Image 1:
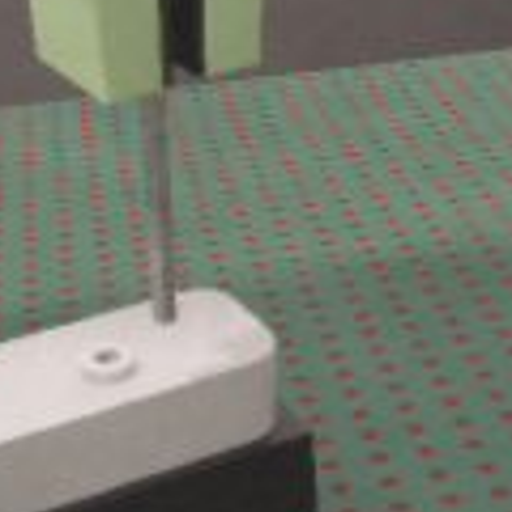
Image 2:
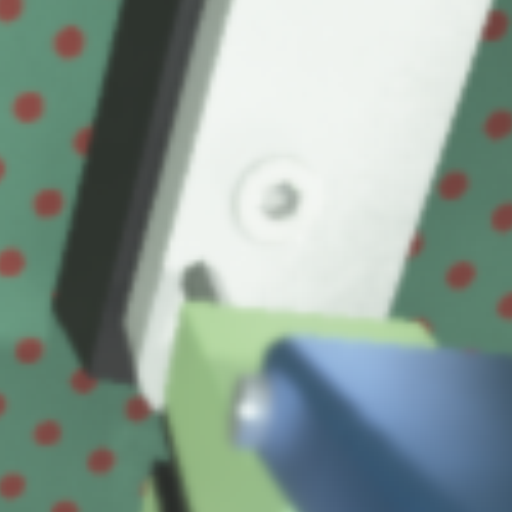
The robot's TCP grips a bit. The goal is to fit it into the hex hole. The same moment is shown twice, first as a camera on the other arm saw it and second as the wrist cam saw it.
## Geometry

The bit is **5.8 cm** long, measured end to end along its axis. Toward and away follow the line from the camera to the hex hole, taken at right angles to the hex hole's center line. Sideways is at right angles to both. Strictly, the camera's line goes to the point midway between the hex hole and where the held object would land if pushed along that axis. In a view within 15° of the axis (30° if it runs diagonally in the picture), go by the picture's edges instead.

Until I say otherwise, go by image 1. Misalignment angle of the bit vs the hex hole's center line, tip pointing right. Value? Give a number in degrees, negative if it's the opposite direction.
0

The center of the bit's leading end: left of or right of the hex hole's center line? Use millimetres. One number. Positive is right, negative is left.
10.1

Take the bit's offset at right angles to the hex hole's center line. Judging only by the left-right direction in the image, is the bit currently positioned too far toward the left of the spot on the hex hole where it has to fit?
No

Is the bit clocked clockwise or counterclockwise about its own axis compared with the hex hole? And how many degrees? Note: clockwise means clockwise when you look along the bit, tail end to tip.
Can't tell exactly from this view: somewhere between 8° clockwise and 25° counterclockwise. I'd look again from closer, or from another side.

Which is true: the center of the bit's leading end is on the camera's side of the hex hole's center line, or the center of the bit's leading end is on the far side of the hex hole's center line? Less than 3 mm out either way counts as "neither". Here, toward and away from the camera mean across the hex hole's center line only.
camera's side

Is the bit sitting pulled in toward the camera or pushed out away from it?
Pulled in toward the camera, 5.3 mm.

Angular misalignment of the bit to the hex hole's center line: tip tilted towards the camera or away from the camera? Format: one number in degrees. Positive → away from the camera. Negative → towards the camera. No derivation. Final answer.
0
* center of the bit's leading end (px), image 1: [164, 319]
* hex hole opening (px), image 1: [106, 355]
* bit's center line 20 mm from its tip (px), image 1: [159, 211]
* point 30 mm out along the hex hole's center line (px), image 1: [93, 198]
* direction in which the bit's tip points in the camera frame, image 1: [0.00, 0.82, 0.57]
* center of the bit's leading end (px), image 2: [198, 277]
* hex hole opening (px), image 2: [280, 202]
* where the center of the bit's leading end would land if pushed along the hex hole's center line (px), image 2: [188, 248]
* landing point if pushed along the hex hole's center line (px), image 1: [167, 368]
